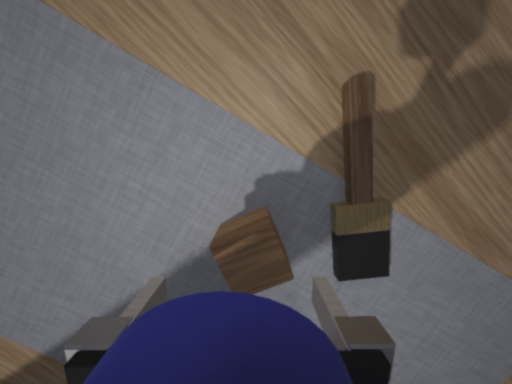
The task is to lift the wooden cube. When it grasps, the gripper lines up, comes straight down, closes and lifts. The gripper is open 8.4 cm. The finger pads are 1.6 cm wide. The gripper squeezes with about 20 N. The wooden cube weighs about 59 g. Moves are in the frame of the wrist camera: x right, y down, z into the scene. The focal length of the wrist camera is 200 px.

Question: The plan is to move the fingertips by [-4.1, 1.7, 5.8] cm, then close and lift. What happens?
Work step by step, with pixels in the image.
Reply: Open fingertips: [150, 275] and [246, 275]
Their height above the table: 1.7 cm
Way in: a finger hits the wooden cube at [253, 294].
Answer: A finger hits the wooden cube on the way in.
